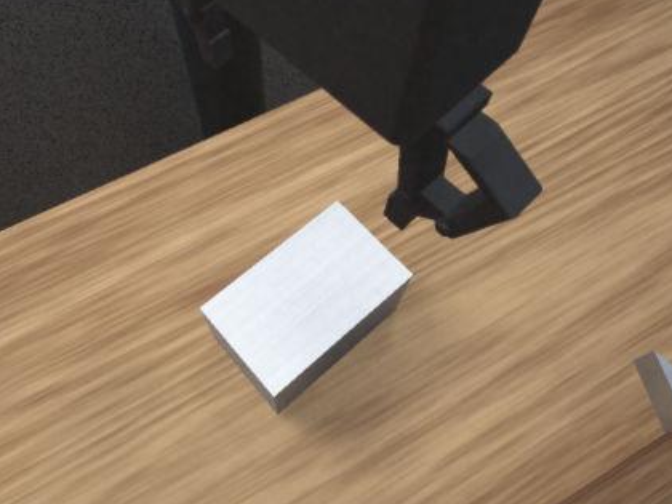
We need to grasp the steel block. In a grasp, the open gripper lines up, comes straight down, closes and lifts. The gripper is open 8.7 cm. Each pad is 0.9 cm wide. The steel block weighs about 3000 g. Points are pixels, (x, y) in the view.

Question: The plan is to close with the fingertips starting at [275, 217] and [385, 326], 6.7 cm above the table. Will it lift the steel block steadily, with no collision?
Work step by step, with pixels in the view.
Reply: Way in: clear.
Between the pads: nothing. They close 0.4 cm short of it.
Answer: No
